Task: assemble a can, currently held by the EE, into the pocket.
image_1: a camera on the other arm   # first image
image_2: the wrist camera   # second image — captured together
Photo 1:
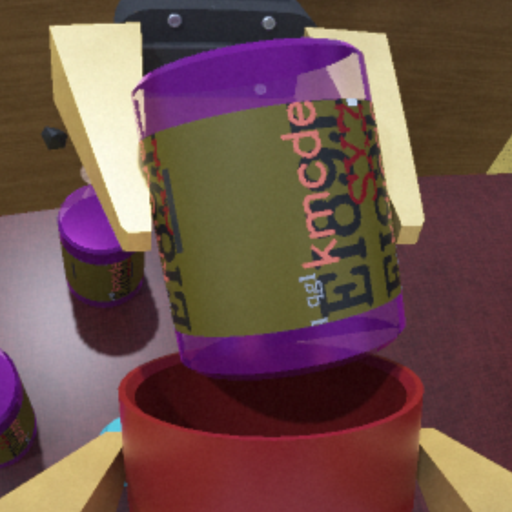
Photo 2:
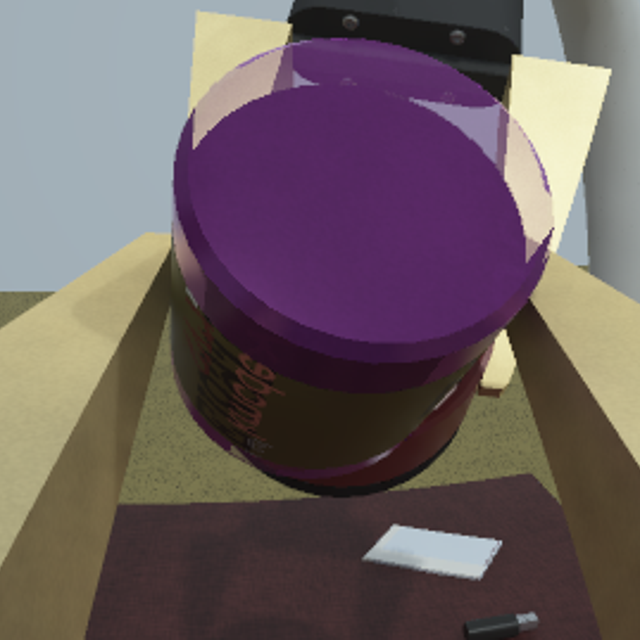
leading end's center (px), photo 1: (293, 343)
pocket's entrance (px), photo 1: (270, 379)
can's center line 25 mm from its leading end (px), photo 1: (277, 246)
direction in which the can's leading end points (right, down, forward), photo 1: [0.17, 0.96, 0.21]
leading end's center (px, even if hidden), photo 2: (304, 353)
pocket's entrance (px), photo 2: (345, 306)
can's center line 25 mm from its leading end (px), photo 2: (323, 304)
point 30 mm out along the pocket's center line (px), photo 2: (349, 236)
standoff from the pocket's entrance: 4.5 mm
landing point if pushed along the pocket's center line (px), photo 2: (304, 361)
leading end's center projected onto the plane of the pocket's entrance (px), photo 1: (293, 360)
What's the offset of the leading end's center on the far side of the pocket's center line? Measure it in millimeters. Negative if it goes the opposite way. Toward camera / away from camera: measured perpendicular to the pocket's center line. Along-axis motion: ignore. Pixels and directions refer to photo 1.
15.6
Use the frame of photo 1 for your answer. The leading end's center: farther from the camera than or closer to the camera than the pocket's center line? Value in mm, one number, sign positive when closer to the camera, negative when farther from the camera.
-15.6
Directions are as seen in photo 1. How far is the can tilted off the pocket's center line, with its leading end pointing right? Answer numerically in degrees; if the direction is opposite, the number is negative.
9
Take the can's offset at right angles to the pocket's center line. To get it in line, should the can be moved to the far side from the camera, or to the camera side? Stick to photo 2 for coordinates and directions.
To the far side from the camera, 14.0 mm.
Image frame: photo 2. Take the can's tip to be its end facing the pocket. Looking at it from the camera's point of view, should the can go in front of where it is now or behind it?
behind
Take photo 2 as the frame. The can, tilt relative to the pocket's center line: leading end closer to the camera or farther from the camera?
farther
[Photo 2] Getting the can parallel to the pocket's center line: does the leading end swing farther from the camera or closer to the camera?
closer
